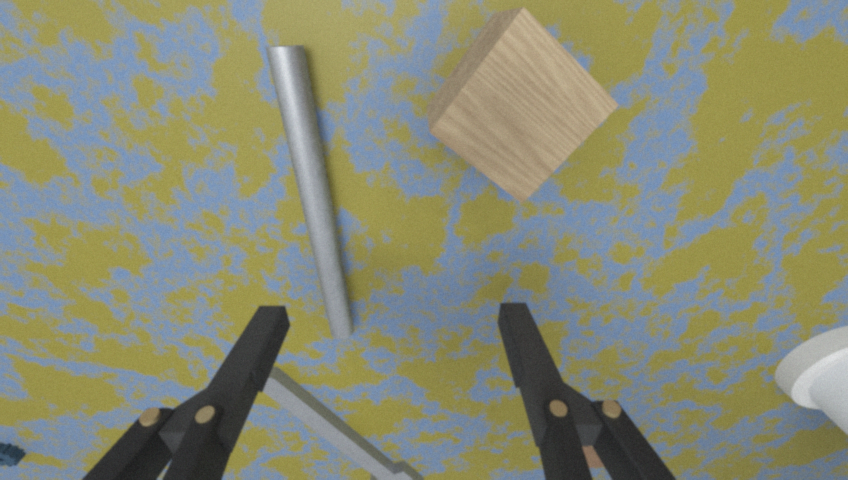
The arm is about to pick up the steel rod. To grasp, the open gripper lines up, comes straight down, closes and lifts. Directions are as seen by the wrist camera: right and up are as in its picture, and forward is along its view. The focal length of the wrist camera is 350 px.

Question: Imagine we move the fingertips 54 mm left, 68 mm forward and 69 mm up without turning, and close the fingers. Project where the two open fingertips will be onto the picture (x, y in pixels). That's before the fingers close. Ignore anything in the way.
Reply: [241, 175] and [384, 174]

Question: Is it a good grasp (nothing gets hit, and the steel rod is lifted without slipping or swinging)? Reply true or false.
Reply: true

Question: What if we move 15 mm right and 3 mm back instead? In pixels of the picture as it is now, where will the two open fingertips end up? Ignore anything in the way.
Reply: [322, 316] and [536, 314]

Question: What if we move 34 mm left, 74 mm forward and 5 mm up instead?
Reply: [280, 281] and [418, 279]

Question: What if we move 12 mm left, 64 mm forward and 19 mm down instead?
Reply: [310, 324] and [455, 322]

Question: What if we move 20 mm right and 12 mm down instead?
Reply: [338, 346] and [548, 343]
